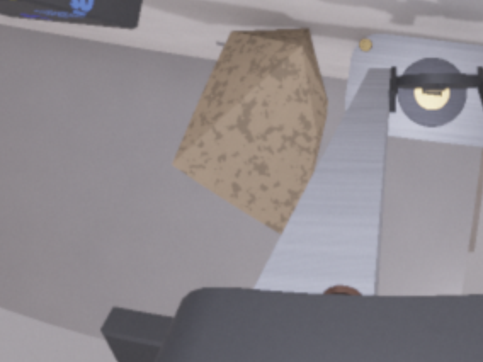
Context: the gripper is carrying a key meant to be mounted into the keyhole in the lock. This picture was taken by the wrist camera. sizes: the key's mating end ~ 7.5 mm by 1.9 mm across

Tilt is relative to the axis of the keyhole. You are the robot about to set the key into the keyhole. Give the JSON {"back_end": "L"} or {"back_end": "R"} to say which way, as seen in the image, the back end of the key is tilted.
{"back_end": "R"}
